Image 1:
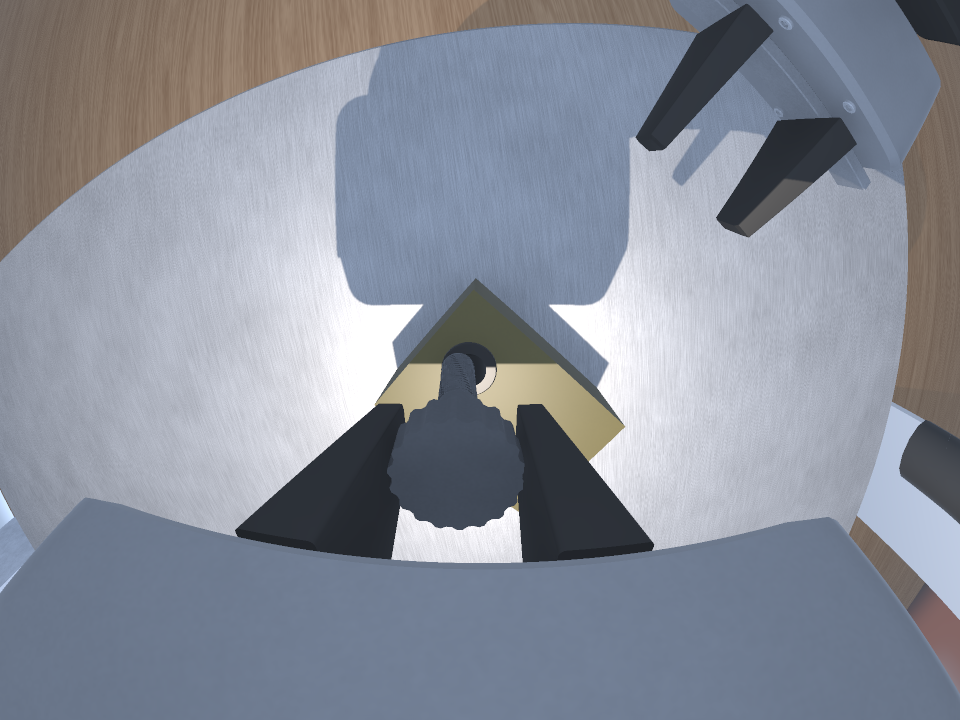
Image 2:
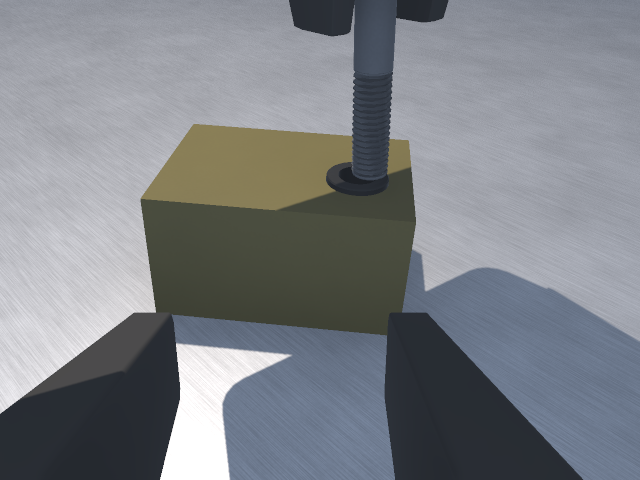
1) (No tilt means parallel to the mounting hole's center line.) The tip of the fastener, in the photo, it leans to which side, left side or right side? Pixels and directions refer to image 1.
left
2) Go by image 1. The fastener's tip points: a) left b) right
a
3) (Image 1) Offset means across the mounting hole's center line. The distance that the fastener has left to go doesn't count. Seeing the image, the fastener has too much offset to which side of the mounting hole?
The left
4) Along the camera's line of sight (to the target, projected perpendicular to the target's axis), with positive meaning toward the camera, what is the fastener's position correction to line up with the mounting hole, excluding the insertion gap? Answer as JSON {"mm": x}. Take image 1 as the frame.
{"mm": -0.7}
